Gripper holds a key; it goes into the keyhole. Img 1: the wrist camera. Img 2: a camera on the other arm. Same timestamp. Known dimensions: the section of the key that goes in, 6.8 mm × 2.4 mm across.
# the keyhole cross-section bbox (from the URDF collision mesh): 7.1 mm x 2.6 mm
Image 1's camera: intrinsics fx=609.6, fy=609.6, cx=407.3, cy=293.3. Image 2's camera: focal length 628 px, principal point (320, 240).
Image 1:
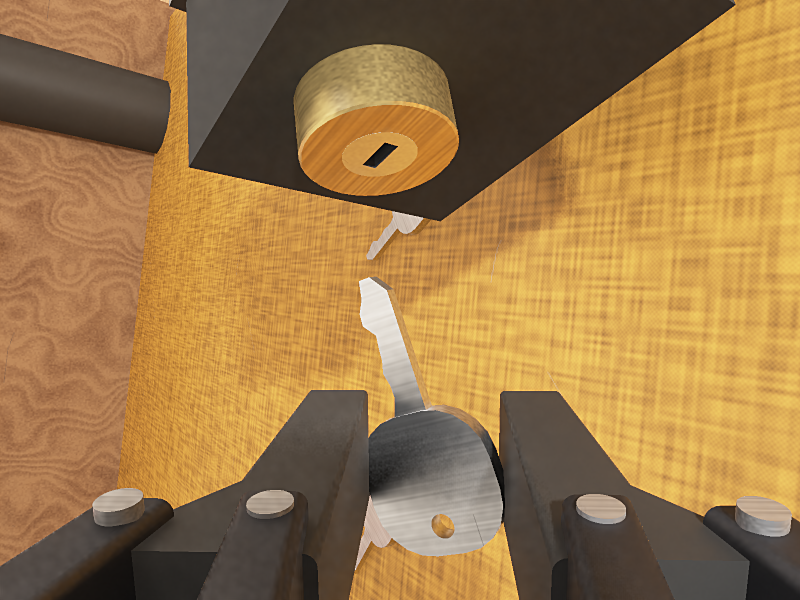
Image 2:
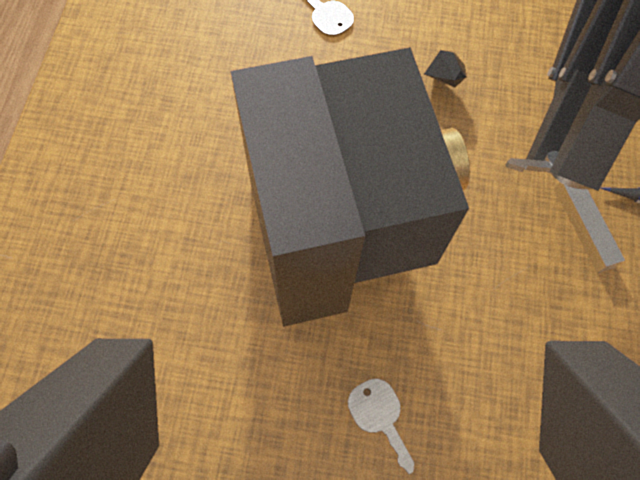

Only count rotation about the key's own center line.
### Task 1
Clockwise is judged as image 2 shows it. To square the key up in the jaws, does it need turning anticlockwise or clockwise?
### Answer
anticlockwise
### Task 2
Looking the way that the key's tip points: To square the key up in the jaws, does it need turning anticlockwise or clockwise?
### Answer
clockwise
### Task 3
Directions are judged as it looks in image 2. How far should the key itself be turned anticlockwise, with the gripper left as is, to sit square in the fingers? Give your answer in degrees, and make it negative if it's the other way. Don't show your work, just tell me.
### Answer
+25
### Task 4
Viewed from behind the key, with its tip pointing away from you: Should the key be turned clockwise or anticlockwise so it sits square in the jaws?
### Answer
clockwise
